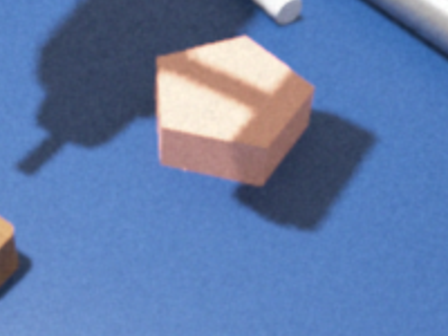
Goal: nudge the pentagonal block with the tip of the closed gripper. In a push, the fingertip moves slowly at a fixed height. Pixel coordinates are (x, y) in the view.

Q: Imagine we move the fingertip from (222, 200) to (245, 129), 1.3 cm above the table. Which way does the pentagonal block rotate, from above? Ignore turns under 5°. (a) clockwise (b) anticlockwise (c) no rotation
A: b

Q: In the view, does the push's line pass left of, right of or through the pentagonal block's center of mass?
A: Right of it

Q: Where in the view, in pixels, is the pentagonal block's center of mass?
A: (226, 108)

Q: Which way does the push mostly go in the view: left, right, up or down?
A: up
